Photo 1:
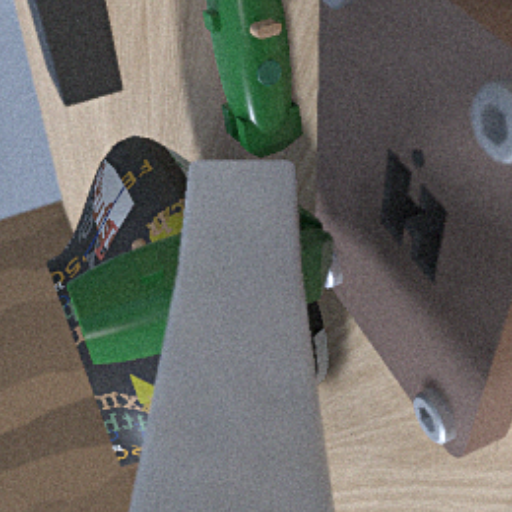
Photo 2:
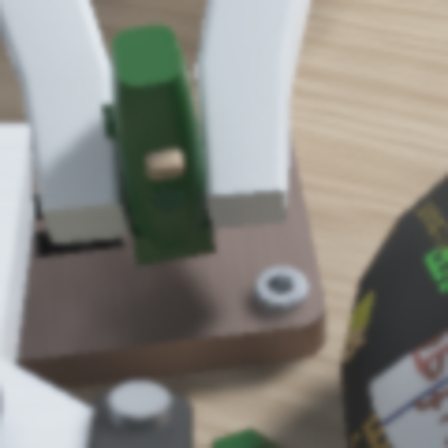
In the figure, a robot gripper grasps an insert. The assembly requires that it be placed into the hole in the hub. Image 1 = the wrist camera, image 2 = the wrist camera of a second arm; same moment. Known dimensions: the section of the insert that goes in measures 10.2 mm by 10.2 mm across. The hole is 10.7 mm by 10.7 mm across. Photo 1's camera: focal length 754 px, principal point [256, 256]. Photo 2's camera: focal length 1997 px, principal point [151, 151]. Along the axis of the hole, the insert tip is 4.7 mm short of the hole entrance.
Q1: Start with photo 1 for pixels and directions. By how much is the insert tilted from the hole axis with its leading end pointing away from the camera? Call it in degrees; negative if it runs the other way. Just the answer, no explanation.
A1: 1

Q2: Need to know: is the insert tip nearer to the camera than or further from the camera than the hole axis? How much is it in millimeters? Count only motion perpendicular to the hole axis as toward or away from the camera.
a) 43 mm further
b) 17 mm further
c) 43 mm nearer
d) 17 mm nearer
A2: b
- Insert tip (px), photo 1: [325, 240]
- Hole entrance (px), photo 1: [410, 216]
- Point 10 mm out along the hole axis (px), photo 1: [334, 245]
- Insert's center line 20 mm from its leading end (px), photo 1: [186, 287]
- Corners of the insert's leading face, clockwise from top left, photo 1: [318, 218], [333, 238], [332, 261], [317, 242]
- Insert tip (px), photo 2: [173, 248]
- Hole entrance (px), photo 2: [77, 220]
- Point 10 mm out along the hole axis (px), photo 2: [69, 168]
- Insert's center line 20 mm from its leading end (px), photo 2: [158, 138]
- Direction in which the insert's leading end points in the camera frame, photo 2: [0.10, 0.70, 0.71]
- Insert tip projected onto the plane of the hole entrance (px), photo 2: [176, 272]
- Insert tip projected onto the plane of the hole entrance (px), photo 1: [355, 229]
